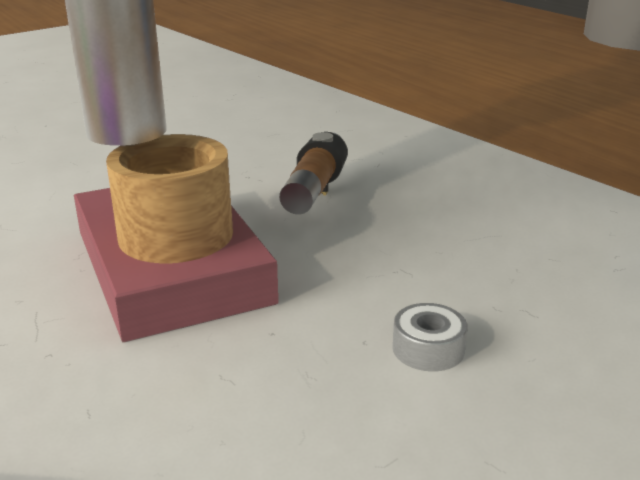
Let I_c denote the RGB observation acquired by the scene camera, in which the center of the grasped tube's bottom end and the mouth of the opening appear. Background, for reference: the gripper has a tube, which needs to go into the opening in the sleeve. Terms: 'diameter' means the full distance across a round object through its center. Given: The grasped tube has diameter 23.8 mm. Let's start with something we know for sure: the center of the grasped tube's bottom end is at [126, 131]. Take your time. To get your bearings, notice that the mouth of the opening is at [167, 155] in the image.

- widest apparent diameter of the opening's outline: 83 px
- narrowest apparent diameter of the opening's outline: 30 px
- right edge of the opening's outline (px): [208, 151]
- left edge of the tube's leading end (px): [86, 134]
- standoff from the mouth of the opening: 4.5 mm
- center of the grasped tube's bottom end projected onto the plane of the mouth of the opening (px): [128, 145]
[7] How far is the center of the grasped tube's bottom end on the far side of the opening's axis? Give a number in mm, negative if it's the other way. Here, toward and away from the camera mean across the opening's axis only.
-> 10.9
